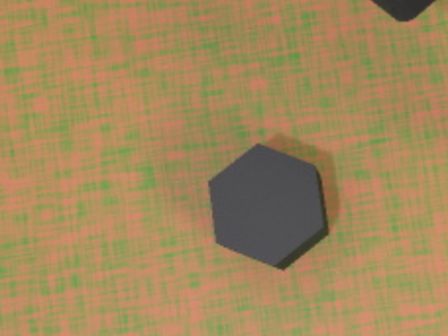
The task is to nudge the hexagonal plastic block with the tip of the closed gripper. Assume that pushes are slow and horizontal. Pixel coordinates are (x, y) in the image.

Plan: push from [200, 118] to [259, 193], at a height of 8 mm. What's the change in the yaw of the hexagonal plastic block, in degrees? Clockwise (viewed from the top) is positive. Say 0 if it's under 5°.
0
